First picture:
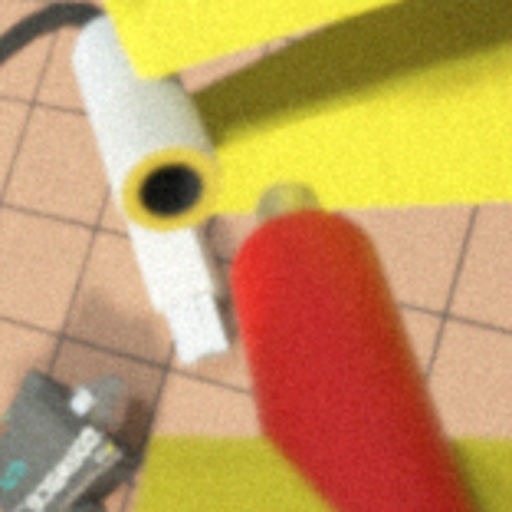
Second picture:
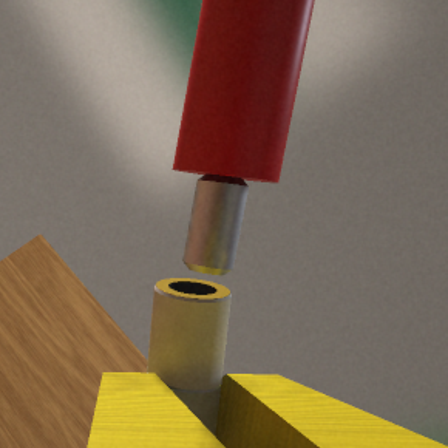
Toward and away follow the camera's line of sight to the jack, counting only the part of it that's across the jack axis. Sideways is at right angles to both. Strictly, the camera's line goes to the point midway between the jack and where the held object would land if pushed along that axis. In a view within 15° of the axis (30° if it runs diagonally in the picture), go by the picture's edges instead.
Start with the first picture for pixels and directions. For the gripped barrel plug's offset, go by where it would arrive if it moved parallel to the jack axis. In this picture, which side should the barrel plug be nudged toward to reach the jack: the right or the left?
It should be nudged toward the left.
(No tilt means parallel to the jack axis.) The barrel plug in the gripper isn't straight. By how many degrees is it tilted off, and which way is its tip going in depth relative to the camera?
8°, tip away from the camera
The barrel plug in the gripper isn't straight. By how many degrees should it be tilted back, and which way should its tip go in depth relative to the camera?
8°, tip toward the camera
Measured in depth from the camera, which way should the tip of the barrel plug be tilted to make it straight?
Toward the camera
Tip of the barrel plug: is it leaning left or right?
Right.
